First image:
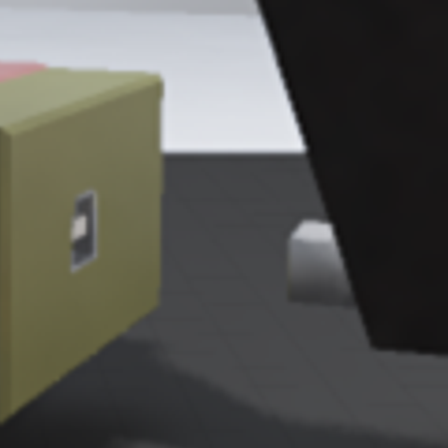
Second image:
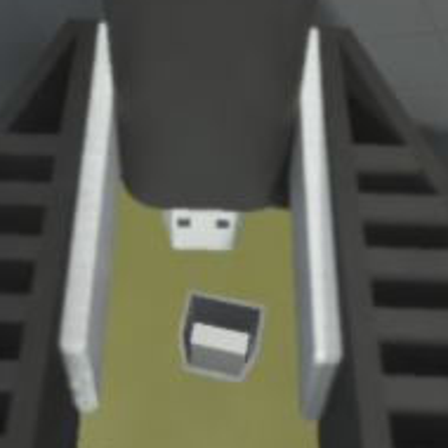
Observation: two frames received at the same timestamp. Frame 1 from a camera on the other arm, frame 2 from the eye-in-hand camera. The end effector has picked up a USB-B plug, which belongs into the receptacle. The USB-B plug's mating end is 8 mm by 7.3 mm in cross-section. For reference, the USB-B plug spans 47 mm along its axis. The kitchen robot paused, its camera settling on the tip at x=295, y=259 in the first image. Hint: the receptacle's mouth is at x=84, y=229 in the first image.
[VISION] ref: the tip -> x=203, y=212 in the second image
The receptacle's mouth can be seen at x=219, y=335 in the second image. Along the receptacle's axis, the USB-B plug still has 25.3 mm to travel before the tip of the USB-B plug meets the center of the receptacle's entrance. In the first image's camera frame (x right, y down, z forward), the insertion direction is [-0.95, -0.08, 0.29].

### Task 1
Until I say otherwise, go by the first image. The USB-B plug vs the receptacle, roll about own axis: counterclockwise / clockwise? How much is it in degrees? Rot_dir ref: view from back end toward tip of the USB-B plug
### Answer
counterclockwise, 11 degrees

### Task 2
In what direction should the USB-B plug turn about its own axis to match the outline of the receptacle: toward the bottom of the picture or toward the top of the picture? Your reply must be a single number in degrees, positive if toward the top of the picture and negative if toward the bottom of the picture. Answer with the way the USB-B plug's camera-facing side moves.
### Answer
11

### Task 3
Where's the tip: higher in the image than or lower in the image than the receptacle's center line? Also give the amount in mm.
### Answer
lower, 1.8 mm

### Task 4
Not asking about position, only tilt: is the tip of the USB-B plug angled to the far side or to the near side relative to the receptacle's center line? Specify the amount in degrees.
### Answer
far side, 3 degrees

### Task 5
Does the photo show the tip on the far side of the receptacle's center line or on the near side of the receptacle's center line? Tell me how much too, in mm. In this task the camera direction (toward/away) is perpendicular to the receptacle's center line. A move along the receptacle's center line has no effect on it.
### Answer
far side, 1.8 mm

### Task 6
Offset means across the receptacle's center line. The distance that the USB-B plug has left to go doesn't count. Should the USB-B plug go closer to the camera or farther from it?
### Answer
Closer

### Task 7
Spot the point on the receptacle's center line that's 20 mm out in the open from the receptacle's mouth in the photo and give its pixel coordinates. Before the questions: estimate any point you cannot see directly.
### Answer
x=248, y=240

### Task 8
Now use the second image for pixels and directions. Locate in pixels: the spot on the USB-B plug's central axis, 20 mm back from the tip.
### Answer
x=206, y=104

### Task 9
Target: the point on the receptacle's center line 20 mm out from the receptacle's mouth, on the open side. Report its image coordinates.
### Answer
x=214, y=260

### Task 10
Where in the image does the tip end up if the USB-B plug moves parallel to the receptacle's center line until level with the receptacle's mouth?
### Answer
x=210, y=314

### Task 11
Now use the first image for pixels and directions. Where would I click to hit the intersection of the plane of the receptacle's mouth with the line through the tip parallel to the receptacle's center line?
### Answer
x=87, y=244
